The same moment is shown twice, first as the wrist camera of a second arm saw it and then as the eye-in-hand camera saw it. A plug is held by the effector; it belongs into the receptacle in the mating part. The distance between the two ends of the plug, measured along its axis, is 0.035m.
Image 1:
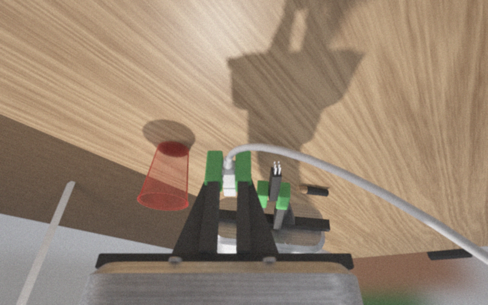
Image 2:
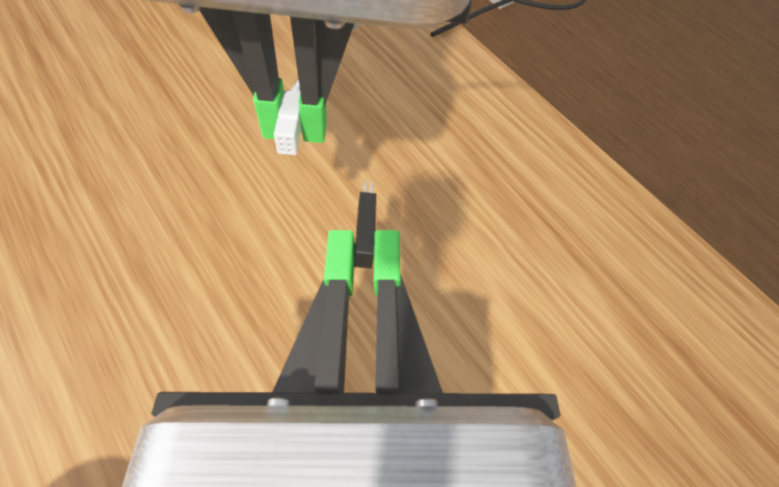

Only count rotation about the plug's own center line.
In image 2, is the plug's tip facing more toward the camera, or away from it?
Away
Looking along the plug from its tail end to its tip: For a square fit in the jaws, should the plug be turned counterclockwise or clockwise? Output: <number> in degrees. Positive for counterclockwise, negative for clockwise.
9
